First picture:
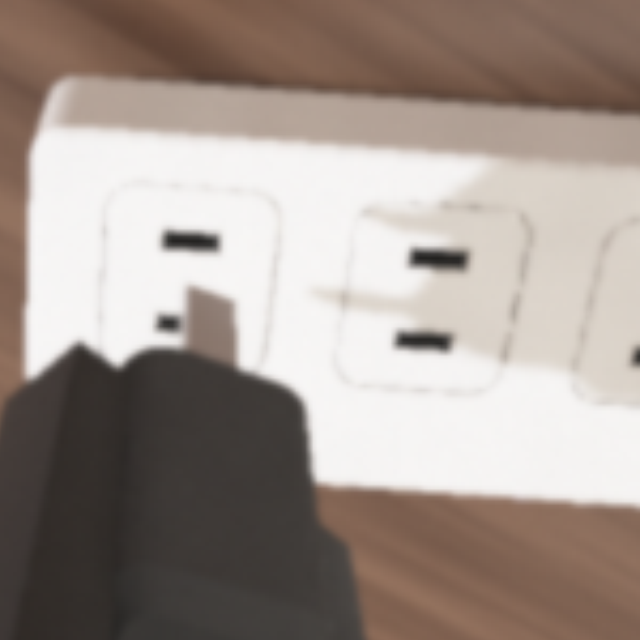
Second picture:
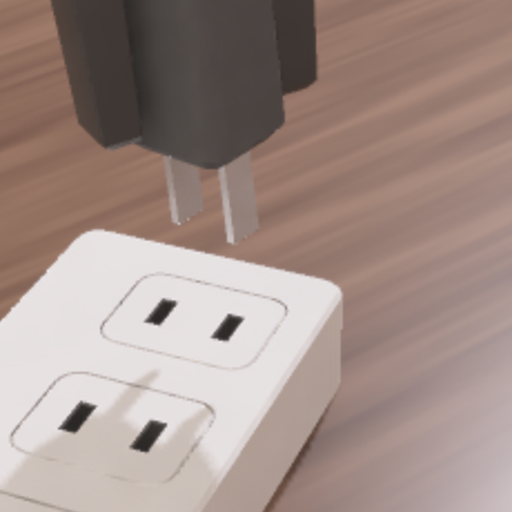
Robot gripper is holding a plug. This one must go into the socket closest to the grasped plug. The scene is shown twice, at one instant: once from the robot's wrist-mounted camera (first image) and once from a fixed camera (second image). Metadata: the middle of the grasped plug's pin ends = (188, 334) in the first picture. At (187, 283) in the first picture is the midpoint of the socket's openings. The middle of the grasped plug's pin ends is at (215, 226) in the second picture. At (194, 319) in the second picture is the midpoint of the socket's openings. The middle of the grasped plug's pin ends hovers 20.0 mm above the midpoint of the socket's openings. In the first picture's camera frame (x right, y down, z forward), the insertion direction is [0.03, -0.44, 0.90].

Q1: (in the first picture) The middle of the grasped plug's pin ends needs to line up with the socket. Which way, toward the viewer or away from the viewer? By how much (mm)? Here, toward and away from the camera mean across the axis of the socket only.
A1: Away, 4.3 mm

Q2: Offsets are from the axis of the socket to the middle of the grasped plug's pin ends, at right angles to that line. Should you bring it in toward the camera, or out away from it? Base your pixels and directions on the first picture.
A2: Out away from it
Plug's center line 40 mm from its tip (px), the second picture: (187, 12)
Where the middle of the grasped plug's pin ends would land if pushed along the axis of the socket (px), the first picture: (190, 255)
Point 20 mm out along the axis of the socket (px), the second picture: (192, 221)

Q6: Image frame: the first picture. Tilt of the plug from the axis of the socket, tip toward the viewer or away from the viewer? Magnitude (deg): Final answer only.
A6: Toward, 6.1°
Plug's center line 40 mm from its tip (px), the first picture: (182, 600)

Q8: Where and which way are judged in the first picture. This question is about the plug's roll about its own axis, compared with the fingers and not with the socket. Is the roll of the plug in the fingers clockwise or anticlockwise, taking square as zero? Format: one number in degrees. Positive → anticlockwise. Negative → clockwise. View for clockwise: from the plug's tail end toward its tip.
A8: +22.1
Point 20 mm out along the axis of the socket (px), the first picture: (185, 365)

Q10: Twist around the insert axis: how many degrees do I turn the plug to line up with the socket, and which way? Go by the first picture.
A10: 18.6°, counterclockwise
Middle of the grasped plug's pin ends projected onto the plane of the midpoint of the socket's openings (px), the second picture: (217, 325)
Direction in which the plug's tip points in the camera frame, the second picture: [0.12, 0.91, 0.39]
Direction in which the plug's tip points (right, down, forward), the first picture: [0.02, -0.53, 0.85]
